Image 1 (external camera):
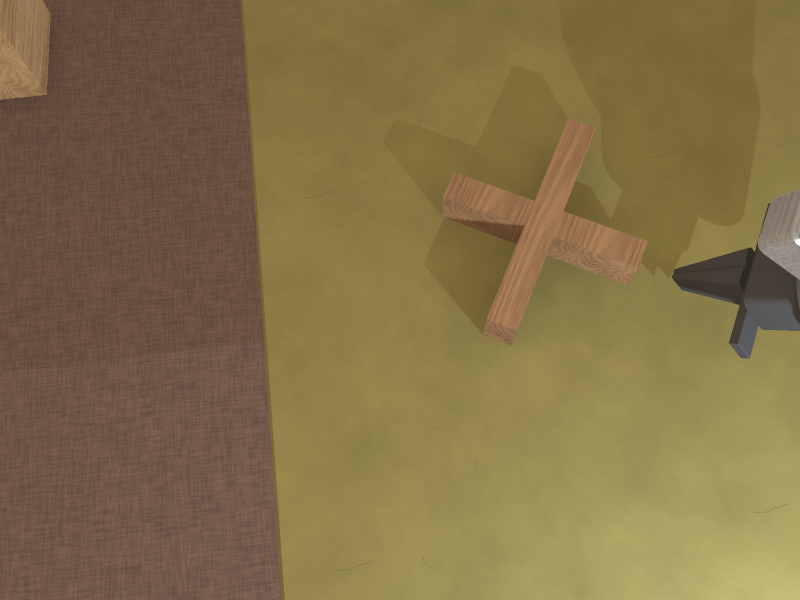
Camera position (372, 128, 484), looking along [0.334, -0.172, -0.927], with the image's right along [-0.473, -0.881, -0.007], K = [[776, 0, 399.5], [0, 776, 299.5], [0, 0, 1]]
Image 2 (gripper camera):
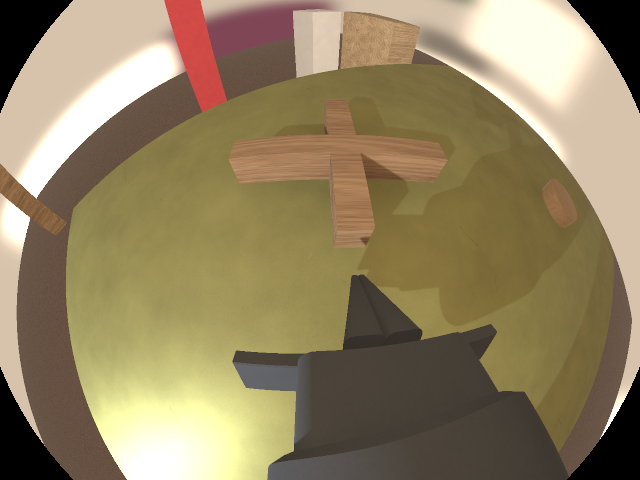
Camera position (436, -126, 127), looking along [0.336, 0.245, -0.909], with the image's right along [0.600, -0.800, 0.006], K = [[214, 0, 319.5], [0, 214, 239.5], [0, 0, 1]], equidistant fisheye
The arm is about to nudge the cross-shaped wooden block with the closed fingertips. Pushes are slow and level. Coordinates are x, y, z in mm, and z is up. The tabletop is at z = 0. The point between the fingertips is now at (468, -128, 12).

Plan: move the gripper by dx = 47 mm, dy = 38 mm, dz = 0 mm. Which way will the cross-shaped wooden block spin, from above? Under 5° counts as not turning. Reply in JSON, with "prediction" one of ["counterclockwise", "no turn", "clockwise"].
{"prediction": "no turn"}

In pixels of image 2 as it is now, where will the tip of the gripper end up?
(347, 196)

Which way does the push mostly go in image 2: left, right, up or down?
up
